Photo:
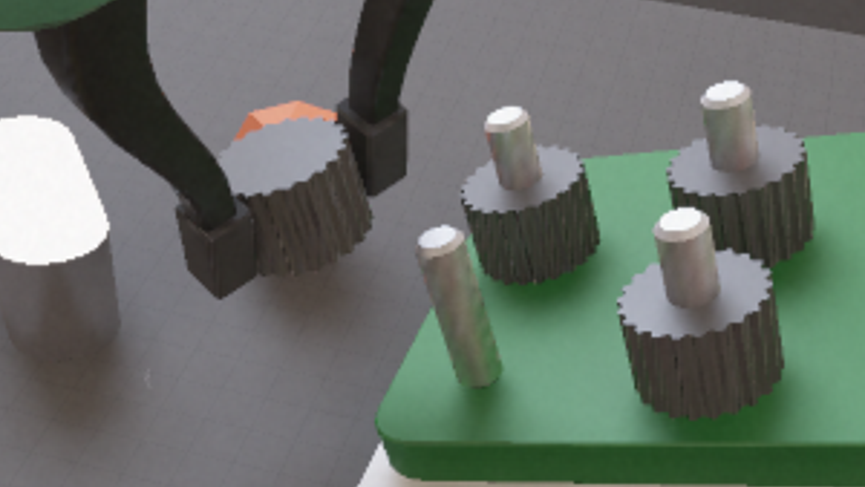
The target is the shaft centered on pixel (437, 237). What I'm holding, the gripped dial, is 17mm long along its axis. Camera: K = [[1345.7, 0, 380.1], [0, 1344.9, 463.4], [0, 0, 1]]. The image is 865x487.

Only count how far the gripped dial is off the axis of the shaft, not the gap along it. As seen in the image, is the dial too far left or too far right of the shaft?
Too far left
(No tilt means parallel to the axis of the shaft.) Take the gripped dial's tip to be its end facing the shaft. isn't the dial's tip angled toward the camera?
no
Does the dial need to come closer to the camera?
Yes.
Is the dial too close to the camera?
No.
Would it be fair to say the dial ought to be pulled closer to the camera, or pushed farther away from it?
pulled
